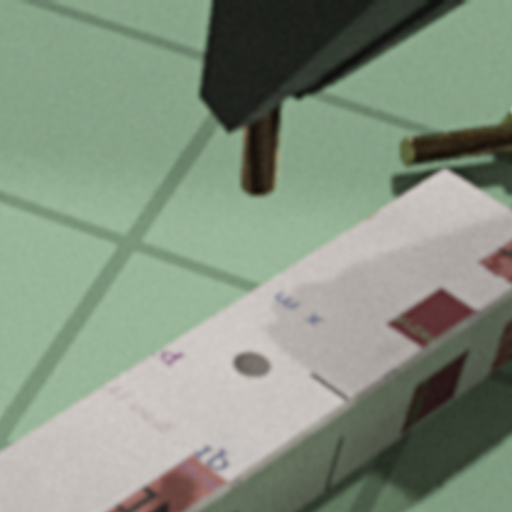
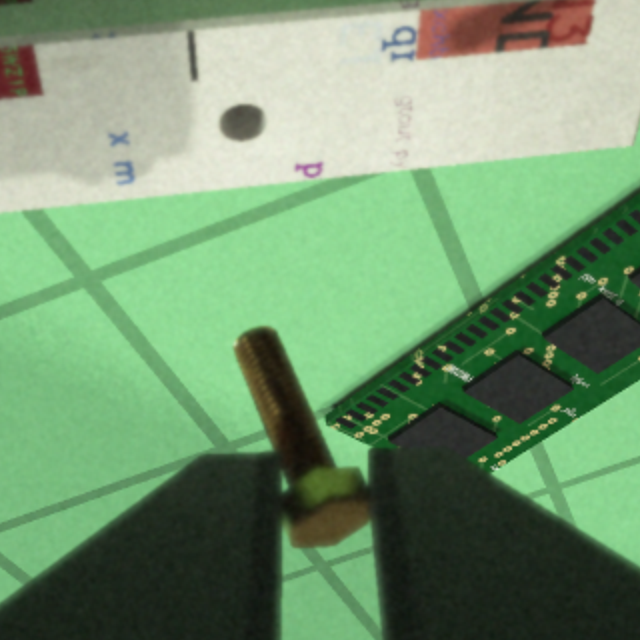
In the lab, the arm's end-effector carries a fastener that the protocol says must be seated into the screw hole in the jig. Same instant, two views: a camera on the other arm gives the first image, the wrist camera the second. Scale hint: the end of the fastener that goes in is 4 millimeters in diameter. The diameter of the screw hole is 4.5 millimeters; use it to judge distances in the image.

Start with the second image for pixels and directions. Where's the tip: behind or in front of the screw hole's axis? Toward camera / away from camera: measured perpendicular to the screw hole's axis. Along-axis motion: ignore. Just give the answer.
Behind

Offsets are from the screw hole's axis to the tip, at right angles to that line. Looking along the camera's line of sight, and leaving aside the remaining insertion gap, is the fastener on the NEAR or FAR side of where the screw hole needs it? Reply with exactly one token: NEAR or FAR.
FAR

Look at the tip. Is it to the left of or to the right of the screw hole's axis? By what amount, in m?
0.0022 m left

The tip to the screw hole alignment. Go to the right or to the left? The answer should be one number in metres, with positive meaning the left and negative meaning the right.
-0.0022

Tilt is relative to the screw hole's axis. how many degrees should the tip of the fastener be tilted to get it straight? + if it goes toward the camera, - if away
-1.6°

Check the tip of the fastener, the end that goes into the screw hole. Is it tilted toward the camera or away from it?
Toward the camera

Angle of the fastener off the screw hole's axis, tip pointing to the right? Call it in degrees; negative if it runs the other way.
-10.9
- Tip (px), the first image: (258, 185)
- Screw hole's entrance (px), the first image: (251, 364)
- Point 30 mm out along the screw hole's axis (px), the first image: (304, 150)
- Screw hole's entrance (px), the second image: (243, 122)
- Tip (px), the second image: (255, 341)
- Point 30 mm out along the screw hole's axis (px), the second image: (291, 383)
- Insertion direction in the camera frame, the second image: [-0.16, -0.70, 0.69]
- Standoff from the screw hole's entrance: 0.0210 m
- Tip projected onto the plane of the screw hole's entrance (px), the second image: (227, 170)
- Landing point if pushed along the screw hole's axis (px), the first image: (224, 331)
